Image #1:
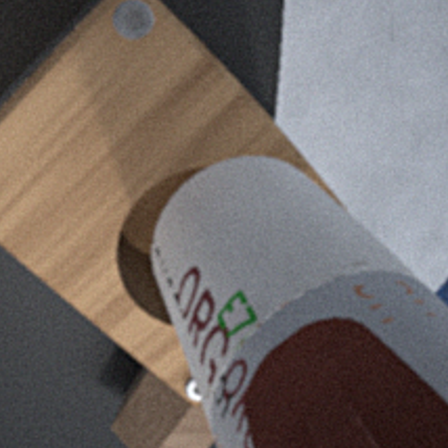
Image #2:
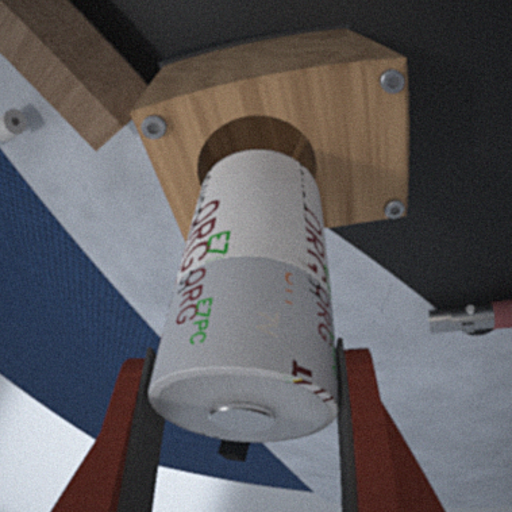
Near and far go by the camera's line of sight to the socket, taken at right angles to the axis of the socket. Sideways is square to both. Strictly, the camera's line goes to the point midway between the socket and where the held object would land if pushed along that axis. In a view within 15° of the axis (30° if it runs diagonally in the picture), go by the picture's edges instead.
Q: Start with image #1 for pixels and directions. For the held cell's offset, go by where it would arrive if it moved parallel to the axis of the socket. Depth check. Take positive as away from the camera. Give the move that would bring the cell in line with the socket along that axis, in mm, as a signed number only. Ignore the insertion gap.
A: +1
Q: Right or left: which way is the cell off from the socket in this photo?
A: It's off to the right.
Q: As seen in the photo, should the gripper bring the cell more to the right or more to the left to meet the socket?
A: It should bring it more to the left.
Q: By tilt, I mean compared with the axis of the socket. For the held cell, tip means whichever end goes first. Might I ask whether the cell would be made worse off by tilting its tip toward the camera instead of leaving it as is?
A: Yes
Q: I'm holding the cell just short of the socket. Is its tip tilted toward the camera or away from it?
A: Toward the camera.
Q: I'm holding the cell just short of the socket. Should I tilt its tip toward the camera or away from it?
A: Away from the camera.
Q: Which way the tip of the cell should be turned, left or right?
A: It should be turned to the right.
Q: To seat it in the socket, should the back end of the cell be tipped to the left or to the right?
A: left
